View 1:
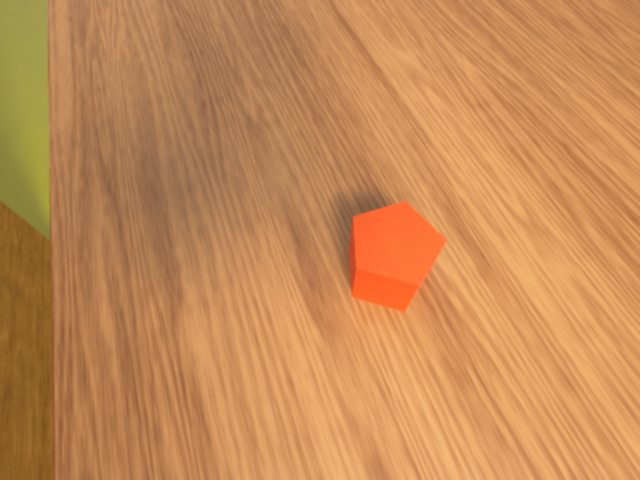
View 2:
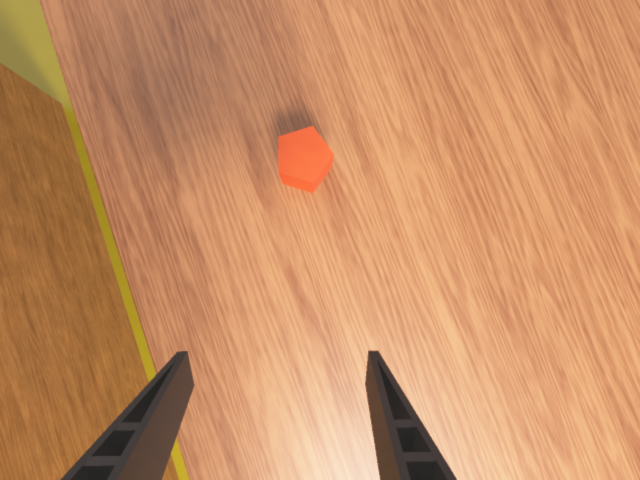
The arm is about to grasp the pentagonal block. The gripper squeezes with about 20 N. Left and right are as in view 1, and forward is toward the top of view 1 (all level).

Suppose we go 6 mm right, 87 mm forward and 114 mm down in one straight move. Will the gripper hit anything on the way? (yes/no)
no
